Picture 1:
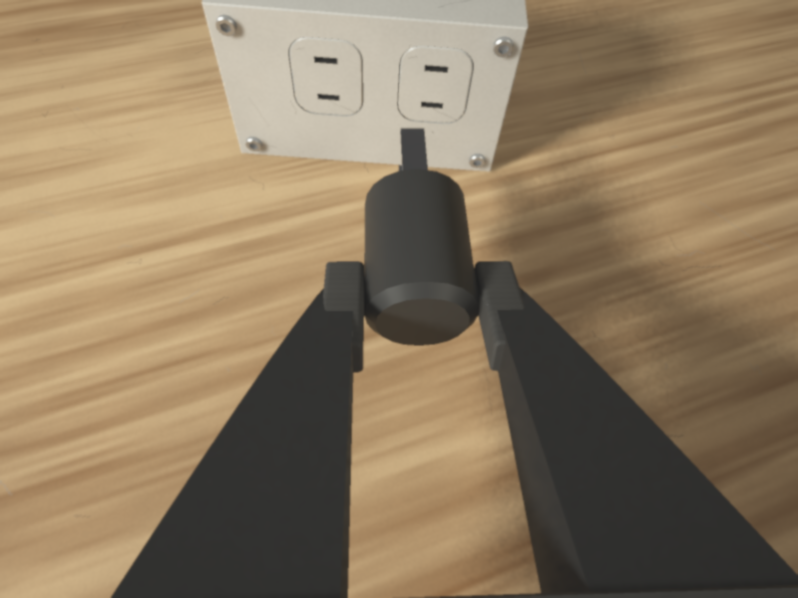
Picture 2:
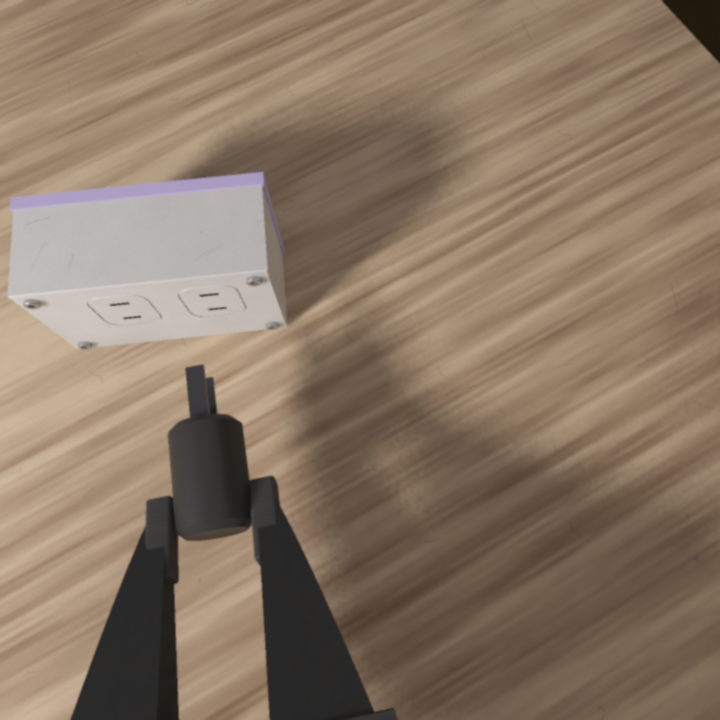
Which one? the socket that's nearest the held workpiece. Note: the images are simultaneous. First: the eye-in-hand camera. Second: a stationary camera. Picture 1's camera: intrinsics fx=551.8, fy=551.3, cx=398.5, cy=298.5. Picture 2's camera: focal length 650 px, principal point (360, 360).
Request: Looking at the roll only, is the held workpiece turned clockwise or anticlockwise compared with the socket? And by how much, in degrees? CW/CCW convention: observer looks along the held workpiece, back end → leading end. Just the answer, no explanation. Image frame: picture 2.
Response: 1° anticlockwise
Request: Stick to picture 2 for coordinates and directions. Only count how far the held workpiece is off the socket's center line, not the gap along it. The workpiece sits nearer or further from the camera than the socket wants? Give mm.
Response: Further, 1 mm.
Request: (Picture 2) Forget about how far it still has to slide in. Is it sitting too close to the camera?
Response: No
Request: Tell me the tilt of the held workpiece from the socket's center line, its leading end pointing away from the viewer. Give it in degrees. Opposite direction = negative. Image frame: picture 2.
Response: +4
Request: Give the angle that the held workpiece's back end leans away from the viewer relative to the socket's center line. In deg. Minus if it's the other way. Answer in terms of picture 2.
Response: -4
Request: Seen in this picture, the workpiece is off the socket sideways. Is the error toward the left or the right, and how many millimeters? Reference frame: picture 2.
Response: Toward the left, 6 mm
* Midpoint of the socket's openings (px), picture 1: (434, 87)
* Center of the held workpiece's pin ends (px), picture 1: (410, 148)
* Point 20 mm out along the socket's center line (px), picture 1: (432, 134)
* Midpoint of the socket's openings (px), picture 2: (213, 301)
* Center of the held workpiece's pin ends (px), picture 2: (199, 372)
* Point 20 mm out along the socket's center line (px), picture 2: (215, 353)
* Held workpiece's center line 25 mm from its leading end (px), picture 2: (206, 440)
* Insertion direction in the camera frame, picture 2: [-0.10, -0.95, 0.31]
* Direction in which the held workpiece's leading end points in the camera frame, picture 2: [-0.19, -0.91, 0.36]
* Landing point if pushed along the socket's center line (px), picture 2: (197, 303)
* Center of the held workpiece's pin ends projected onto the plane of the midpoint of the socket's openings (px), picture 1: (414, 85)
